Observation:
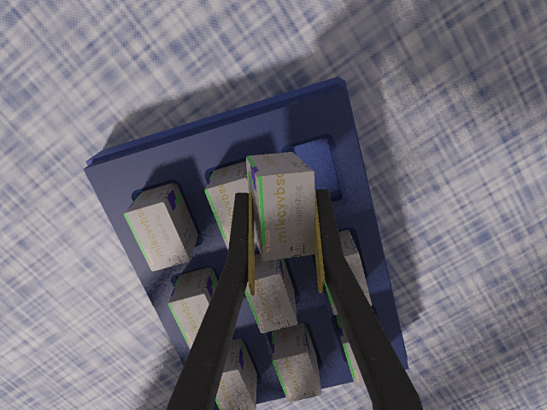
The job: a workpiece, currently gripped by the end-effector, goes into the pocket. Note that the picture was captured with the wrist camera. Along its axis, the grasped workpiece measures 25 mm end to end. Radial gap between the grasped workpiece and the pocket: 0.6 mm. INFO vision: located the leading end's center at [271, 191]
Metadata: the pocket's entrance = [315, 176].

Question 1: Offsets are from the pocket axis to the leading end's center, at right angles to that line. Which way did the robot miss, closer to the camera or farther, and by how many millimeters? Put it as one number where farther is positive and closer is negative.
-6.2 mm
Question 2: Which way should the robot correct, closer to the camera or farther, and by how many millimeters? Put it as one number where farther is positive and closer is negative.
+6.2 mm
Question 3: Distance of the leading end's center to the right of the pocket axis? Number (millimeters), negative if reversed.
-16.9
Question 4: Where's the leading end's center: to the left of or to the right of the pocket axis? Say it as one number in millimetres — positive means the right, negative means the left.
-16.9
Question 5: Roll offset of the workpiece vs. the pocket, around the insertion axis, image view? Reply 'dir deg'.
cw 15
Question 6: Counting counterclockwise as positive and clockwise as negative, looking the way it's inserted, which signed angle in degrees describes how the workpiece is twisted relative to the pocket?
-15°
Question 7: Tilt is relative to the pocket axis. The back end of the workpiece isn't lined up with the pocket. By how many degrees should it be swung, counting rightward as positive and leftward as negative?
-11°
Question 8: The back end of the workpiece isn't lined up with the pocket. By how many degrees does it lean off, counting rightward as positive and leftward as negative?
+11°
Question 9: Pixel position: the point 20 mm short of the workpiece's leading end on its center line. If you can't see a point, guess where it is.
[284, 211]
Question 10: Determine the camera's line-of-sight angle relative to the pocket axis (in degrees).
20°
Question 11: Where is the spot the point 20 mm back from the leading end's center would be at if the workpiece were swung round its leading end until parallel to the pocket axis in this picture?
[272, 214]
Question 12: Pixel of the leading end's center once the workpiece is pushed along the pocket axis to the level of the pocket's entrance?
[271, 169]
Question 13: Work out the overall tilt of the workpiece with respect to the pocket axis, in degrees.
11°
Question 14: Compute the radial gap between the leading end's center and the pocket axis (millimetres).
18.0 mm
